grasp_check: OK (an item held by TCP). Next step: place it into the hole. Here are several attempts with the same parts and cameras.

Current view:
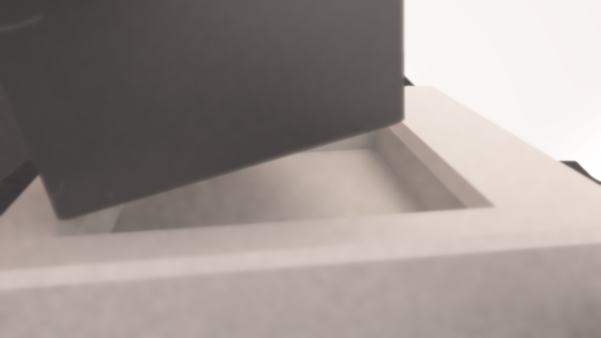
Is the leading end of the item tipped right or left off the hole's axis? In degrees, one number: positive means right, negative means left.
6.3

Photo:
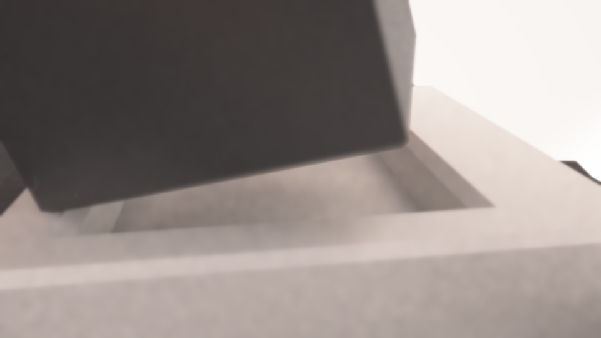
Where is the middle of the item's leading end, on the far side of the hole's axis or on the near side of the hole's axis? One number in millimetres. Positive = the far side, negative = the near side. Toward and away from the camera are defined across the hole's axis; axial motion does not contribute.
-8.1
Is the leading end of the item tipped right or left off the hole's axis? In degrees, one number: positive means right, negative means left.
16.3

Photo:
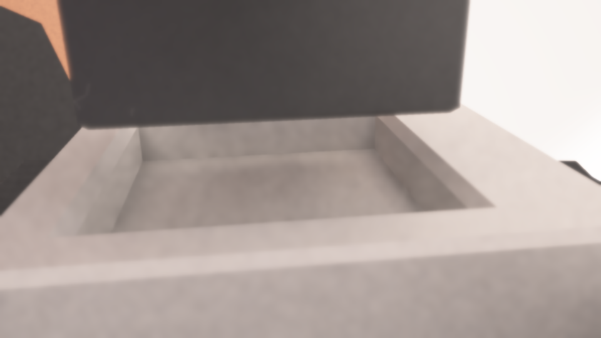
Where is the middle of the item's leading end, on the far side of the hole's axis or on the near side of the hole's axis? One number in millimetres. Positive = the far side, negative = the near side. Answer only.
0.0
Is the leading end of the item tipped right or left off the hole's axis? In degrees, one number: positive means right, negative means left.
0.0

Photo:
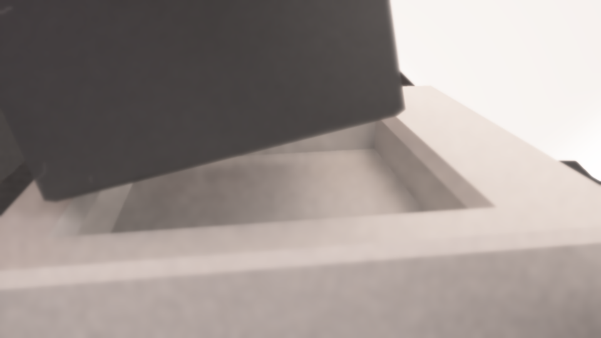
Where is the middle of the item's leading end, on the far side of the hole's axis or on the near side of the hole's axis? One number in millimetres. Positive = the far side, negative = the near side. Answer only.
1.0
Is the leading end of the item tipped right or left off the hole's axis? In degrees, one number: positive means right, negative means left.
11.7

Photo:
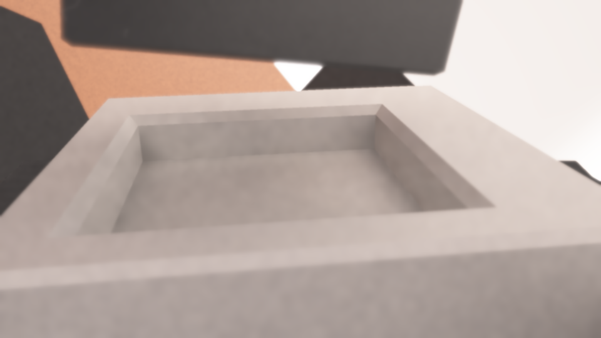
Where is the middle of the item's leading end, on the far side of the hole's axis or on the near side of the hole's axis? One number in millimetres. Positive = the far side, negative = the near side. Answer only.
0.0
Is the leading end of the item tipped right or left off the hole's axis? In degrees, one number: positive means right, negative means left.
-9.1

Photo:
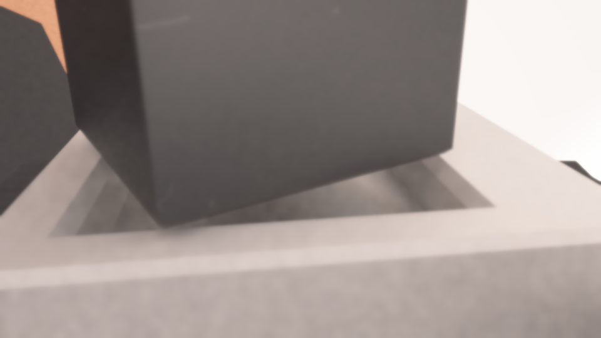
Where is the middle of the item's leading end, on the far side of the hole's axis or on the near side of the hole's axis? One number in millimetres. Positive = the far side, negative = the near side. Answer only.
-0.3
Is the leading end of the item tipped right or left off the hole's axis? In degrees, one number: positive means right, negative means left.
-0.2

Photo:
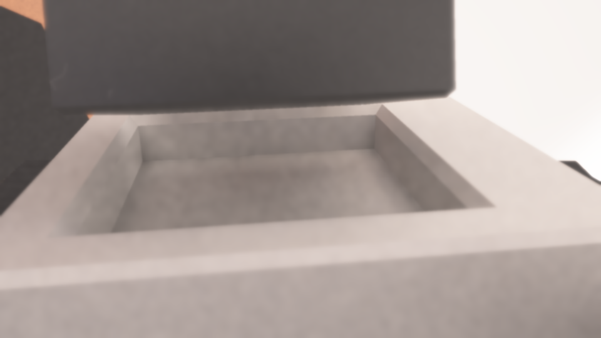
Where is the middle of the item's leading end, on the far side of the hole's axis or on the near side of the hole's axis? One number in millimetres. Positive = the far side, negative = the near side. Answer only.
-3.4
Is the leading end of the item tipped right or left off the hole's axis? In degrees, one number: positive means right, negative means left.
0.8
